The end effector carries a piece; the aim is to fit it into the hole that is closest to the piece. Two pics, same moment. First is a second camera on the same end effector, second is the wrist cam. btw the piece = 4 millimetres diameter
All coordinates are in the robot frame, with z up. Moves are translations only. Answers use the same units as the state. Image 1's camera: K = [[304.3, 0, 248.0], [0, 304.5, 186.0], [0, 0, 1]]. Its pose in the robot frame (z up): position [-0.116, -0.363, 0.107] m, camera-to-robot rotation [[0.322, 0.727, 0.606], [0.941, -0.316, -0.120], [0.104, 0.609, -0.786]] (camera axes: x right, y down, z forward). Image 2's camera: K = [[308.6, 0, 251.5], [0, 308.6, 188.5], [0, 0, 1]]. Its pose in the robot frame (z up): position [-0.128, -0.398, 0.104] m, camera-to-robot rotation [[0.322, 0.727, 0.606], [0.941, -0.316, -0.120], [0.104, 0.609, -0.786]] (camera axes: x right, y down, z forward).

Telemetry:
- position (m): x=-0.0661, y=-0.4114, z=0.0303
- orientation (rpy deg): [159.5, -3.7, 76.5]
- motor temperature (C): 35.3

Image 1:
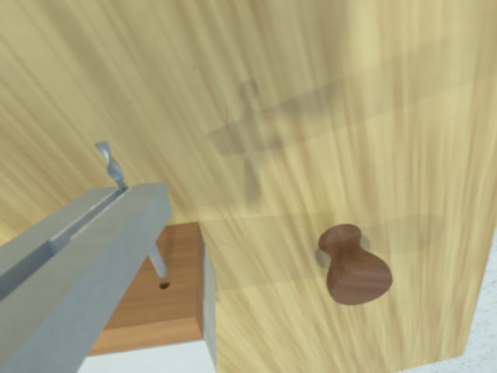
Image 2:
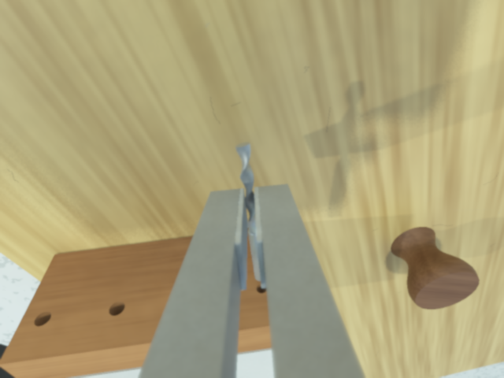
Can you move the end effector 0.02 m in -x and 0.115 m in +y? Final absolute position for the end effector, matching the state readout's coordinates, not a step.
x=-0.0861, y=-0.2964, z=0.0303
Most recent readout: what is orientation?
[159.5, -3.7, 76.5]
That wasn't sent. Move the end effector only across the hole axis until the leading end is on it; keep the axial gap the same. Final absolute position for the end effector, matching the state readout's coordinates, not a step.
x=-0.0661, y=-0.4113, z=0.0337
